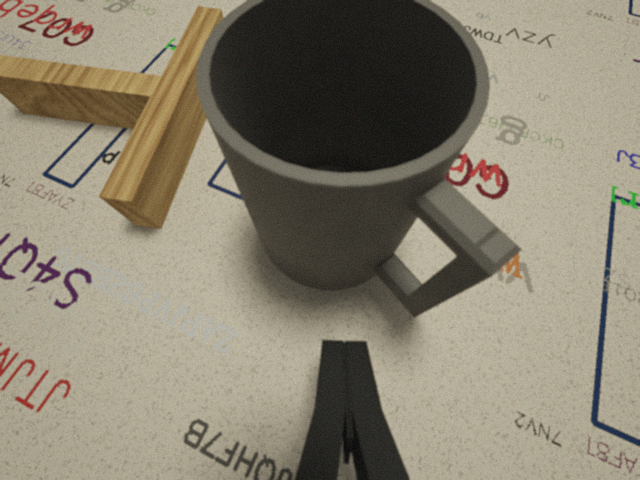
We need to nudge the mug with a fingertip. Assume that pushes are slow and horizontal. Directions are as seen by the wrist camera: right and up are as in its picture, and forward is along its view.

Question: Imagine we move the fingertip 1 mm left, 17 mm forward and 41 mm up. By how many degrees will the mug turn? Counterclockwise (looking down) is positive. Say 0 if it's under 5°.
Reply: 0

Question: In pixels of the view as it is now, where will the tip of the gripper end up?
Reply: [338, 249]

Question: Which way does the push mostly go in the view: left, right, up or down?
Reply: up

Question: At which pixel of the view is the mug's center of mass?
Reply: [341, 188]

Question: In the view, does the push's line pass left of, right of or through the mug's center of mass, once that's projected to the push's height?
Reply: Through it
